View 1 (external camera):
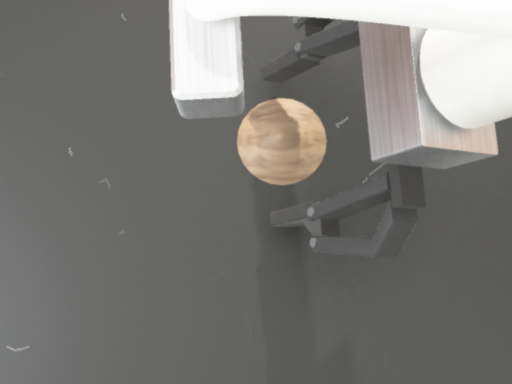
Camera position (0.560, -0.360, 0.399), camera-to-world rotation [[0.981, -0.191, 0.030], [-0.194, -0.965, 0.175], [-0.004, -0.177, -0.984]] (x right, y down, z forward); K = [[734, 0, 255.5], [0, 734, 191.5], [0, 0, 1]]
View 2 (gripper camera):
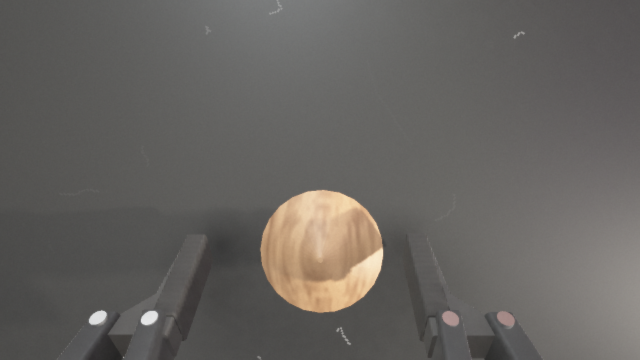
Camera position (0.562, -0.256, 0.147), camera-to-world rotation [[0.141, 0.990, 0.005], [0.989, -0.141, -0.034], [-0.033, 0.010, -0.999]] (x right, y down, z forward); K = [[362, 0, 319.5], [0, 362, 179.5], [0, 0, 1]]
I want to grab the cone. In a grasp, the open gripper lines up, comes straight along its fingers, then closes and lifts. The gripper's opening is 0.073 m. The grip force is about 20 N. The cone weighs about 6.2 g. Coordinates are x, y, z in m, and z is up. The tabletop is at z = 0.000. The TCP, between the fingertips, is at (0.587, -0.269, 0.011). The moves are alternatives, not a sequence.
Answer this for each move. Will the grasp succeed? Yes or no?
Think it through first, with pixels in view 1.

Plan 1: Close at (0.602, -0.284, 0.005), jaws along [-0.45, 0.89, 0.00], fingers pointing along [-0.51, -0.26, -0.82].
Open fingertips: (266, 120) and (349, 222)
Their height above the table: 0.005 m
Way in: a finger hits the cone at (276, 110).
Answer: No

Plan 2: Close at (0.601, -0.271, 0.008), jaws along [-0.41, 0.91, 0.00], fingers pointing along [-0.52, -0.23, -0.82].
Open fingertips: (261, 93) and (339, 199)
Their height above the table: 0.008 m
Way in: clear.
The fingers overlap it by 0.004 m from their tips.
They meet a corner or a slope.
That's too steep for friction to hold.
Answer: No
